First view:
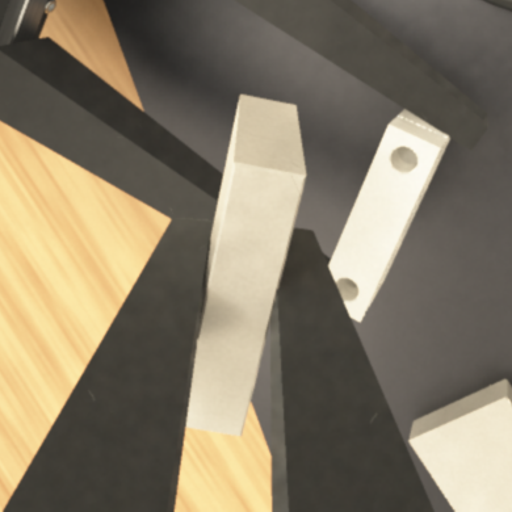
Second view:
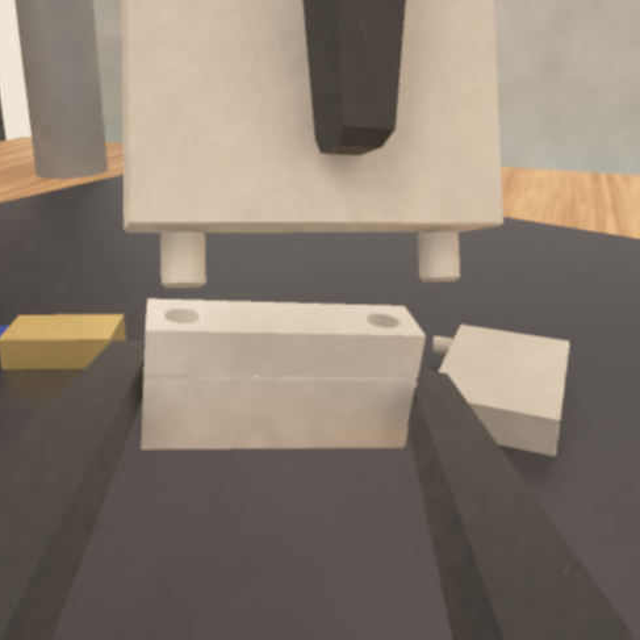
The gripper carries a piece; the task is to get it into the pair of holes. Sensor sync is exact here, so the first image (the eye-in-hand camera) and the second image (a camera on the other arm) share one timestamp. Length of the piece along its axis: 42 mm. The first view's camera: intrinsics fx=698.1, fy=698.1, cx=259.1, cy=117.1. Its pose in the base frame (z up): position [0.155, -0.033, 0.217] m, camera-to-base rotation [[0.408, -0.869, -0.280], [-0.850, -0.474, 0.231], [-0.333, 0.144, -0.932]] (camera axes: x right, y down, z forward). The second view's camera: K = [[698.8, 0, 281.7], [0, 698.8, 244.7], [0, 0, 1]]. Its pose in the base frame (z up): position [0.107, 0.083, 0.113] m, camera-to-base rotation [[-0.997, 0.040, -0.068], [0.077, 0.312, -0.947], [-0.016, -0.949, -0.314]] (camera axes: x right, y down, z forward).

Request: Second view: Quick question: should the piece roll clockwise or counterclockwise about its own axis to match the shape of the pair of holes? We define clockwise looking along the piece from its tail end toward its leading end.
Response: clockwise
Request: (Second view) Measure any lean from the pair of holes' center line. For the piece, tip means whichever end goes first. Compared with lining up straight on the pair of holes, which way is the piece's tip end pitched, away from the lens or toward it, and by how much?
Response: Toward the lens, 22.8°
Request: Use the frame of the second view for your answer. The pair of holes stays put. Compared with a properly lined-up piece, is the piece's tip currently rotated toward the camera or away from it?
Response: The tip is rotated 22.8° toward the camera.
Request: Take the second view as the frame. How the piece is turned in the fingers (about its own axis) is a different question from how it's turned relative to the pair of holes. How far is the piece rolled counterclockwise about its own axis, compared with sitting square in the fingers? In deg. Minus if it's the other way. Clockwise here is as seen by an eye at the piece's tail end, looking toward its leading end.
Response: -6.2
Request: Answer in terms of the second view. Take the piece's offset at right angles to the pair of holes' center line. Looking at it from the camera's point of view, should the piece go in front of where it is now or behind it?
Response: behind
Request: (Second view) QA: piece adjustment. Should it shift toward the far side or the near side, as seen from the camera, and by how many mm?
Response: Far side, 26 mm
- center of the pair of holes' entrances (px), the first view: (373, 227)
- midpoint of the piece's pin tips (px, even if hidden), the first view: (244, 196)
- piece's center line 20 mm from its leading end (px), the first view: (241, 241)
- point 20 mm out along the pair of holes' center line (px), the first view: (348, 263)
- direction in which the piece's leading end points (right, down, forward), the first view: [0.00, -0.33, 0.95]
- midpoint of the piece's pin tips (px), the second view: (318, 284)
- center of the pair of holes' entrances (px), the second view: (285, 317)
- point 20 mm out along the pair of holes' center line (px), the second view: (296, 209)
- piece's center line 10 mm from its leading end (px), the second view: (316, 210)
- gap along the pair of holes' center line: 18 mm
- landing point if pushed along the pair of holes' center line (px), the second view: (304, 399)
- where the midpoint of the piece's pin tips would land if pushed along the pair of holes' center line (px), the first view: (275, 172)
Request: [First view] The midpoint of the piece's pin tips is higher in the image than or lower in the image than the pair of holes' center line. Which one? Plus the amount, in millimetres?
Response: higher, 10 mm
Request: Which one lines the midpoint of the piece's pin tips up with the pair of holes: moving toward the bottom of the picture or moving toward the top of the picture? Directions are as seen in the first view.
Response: down
